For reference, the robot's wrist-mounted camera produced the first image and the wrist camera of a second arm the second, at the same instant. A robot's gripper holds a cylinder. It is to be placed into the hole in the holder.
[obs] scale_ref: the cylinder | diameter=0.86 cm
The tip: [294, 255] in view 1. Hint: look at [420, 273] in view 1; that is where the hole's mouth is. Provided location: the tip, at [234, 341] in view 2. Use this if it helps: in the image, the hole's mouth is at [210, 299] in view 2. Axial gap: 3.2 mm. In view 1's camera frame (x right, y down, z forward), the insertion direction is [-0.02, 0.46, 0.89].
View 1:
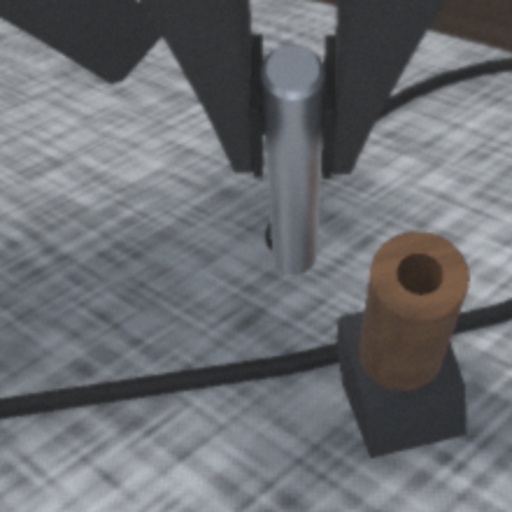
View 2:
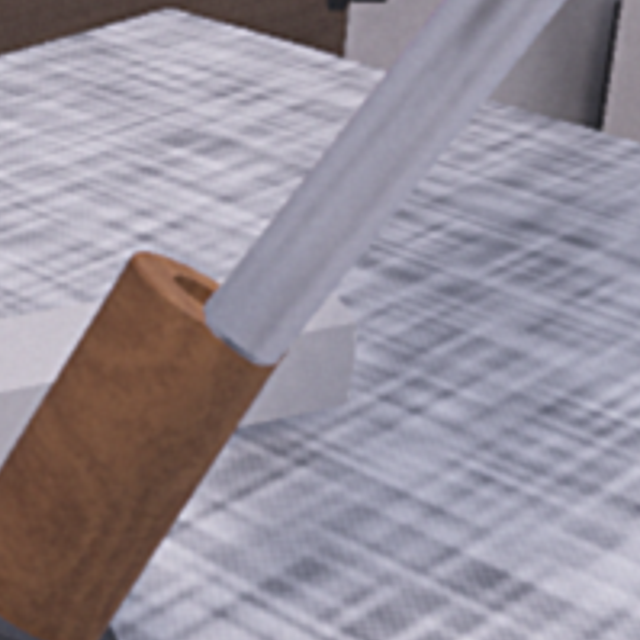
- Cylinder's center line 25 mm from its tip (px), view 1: [294, 200]
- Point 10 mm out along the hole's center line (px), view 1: [425, 250]
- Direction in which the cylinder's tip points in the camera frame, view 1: [-0.02, 0.37, 0.93]
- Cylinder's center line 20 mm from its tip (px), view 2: [364, 175]
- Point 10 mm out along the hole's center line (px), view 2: [259, 222]
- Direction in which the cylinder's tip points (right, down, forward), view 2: [-0.56, 0.79, 0.24]
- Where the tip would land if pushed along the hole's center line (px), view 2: [217, 368]
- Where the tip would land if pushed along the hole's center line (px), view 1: [294, 262]
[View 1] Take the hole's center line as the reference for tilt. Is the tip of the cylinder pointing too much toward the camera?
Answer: No
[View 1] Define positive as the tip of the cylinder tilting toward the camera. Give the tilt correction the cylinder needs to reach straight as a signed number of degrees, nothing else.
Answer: 5
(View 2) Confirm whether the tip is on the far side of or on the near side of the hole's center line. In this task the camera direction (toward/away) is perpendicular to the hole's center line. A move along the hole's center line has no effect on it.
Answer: Near side
